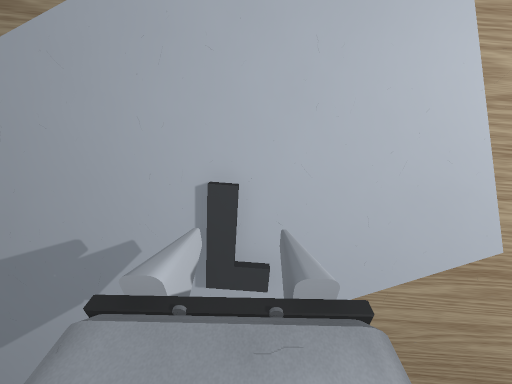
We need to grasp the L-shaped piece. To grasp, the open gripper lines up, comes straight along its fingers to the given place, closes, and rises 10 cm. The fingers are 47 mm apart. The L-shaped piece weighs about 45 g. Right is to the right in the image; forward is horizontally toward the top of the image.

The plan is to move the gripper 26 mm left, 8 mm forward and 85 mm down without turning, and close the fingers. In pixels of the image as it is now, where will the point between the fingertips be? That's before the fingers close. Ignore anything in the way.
(222, 190)

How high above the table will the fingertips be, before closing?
8 mm

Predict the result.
It's held firmly, and lifts cleanly.

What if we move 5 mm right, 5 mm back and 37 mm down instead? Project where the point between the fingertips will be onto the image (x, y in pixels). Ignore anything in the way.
(251, 221)

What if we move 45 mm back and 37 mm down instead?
(245, 266)
